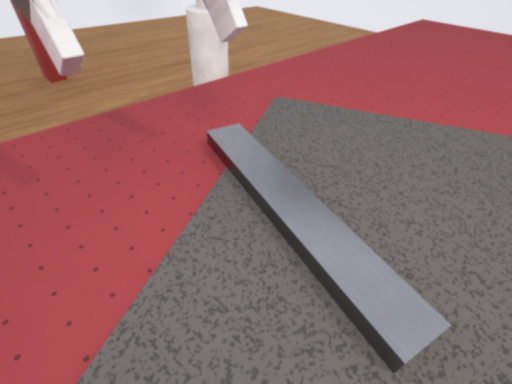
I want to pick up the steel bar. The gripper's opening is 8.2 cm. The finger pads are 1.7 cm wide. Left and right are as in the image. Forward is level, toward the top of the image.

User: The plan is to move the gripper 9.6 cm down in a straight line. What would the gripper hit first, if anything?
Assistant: The steel bar
